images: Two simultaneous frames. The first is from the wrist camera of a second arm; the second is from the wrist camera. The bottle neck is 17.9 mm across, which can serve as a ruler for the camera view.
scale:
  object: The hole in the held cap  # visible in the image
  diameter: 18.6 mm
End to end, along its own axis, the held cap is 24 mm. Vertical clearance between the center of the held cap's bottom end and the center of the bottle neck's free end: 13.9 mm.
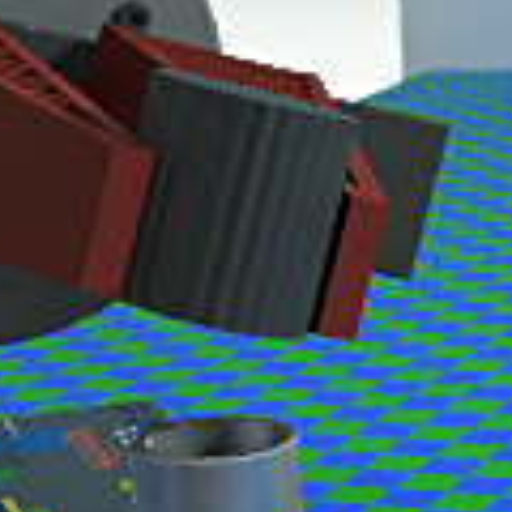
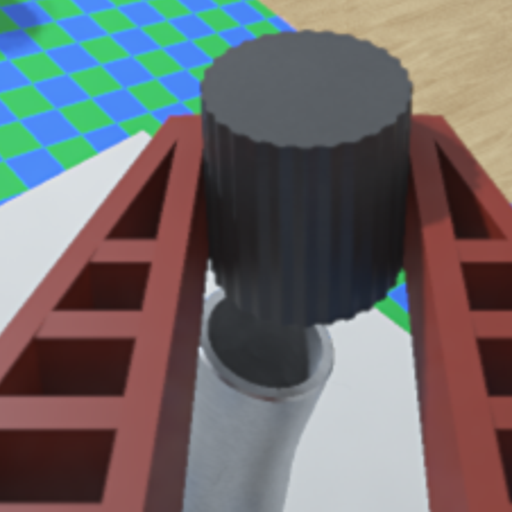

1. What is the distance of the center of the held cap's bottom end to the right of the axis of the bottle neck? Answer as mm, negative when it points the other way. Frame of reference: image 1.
-0.6
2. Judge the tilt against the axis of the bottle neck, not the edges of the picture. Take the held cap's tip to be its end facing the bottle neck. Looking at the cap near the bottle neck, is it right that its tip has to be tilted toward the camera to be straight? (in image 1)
No
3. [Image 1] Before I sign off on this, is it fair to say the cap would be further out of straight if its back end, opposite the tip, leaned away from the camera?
Yes
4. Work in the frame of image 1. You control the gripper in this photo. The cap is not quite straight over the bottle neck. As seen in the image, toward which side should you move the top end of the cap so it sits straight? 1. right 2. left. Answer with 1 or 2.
2
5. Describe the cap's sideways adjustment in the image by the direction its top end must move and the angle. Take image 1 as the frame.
Left, 17.2°
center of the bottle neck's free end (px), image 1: (214, 437)
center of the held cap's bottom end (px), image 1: (201, 311)
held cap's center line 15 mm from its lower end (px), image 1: (236, 173)
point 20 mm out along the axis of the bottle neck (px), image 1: (203, 253)
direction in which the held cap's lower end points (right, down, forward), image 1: [-0.25, 0.97, 0.05]
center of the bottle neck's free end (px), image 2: (265, 337)
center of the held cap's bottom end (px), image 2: (306, 254)
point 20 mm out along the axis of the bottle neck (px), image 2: (316, 216)
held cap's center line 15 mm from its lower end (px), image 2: (306, 149)
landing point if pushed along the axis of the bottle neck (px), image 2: (271, 335)
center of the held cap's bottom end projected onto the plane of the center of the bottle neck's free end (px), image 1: (208, 439)
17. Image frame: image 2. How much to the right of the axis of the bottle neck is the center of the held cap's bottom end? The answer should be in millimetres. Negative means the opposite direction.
0.6
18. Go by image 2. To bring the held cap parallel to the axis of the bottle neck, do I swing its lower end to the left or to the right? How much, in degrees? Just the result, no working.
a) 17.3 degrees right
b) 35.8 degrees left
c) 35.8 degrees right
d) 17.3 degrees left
d
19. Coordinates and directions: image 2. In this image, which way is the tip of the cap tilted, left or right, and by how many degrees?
Right, 17.3 degrees
